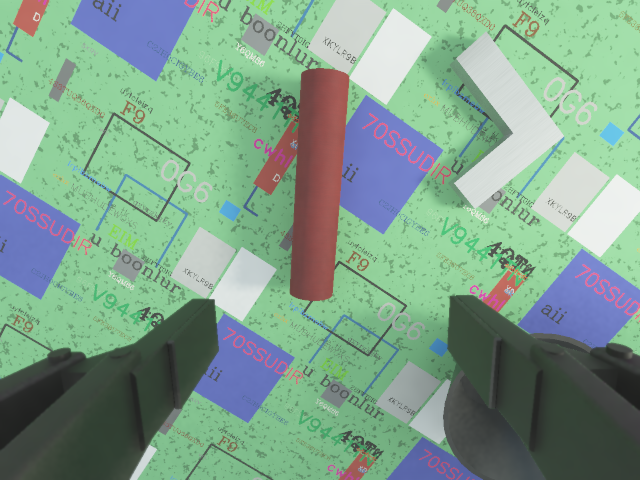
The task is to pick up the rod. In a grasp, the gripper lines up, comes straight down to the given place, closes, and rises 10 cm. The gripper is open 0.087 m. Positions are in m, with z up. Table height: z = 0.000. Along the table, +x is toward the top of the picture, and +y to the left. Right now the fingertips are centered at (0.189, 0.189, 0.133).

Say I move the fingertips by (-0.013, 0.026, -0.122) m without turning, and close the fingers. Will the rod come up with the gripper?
Yes
